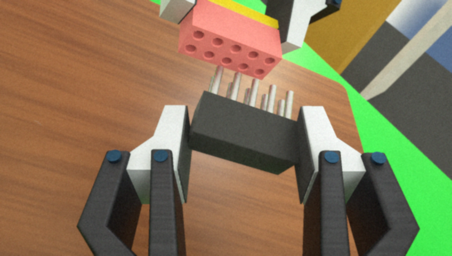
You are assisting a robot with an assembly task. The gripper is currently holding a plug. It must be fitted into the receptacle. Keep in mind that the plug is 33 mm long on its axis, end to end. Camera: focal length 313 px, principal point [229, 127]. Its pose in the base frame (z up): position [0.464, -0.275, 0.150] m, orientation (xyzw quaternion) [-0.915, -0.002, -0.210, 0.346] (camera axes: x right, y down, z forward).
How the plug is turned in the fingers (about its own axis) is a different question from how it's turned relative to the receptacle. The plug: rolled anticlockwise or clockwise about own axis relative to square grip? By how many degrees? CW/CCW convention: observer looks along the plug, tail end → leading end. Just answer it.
18° clockwise
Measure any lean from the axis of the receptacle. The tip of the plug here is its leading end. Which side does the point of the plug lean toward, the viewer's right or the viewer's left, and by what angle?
The viewer's right, 11°
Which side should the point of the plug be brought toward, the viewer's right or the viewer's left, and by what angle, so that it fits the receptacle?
The viewer's left, 11°
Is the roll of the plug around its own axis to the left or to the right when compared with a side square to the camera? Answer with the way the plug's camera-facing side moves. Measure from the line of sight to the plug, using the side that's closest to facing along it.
right
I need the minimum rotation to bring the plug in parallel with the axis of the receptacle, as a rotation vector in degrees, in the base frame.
[-6, -2, 9]
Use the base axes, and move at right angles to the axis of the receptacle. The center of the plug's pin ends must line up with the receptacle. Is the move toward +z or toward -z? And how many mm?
7.7 mm +z
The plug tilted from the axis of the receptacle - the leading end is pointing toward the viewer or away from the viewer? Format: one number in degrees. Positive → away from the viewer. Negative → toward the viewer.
-1
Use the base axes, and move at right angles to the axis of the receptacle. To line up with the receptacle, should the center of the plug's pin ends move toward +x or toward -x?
-x
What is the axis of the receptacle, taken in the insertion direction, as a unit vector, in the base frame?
[0.05, 0.98, 0.21]
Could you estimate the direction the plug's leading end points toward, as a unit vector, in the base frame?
[0.21, 0.93, 0.31]
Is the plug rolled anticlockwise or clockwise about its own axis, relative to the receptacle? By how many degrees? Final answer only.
9° anticlockwise
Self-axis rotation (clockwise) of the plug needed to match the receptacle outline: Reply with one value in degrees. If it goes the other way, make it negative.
9
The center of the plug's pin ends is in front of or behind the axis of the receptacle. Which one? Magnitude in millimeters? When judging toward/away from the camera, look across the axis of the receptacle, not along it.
13.1 mm behind
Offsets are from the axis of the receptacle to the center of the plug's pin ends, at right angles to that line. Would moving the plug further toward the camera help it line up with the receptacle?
Yes
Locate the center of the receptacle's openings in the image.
[231, 55]
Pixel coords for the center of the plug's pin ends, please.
[252, 85]
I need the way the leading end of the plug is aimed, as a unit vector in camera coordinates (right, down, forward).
[0.18, -0.87, 0.46]
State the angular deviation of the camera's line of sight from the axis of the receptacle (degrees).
47
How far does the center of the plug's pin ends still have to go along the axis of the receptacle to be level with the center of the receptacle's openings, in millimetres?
5.7 mm
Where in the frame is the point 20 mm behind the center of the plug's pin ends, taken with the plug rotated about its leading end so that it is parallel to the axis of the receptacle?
[254, 125]
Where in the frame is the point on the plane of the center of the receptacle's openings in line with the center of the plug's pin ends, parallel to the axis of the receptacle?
[251, 75]
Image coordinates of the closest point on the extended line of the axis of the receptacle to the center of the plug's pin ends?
[231, 66]
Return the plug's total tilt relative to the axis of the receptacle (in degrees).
11
